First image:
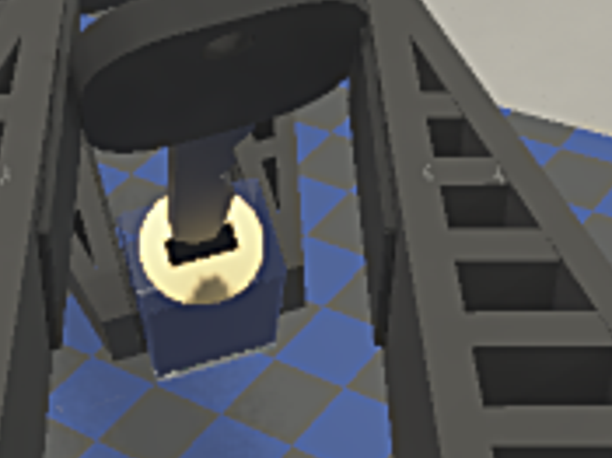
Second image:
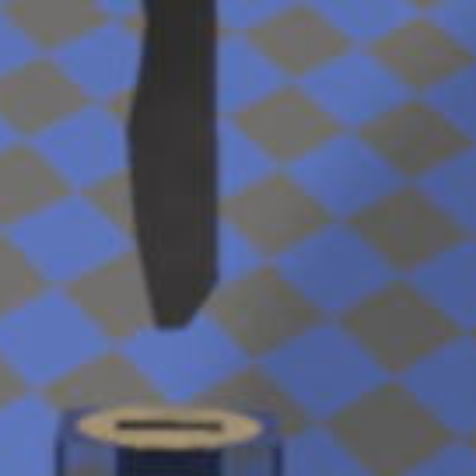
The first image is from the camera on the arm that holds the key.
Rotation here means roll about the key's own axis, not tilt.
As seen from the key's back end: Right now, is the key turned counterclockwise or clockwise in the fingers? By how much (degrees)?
Counterclockwise, 17°
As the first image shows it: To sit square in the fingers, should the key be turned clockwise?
Yes
